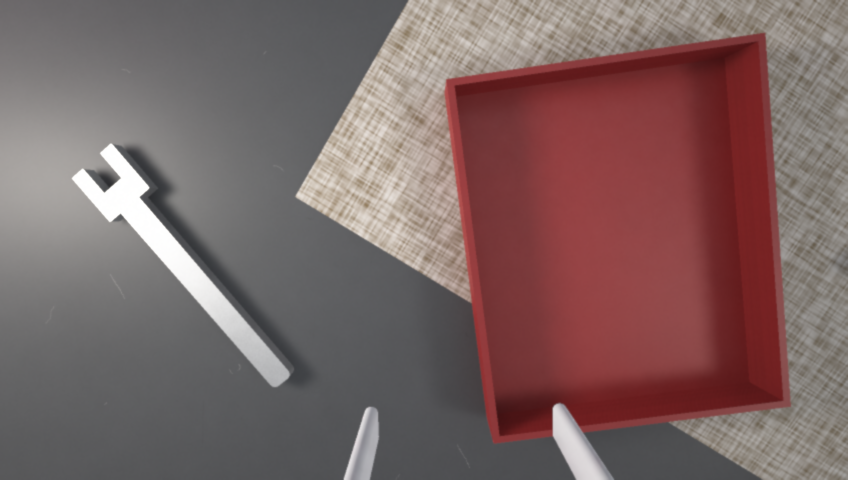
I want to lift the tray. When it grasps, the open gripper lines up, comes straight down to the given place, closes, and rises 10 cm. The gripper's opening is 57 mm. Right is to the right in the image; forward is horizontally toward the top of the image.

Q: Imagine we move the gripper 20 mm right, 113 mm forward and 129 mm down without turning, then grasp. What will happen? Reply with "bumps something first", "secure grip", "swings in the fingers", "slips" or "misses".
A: secure grip

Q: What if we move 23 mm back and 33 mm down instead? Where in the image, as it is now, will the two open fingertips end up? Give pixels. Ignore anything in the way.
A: [388, 437] and [528, 435]

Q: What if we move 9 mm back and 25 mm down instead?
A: [386, 414] and [533, 411]
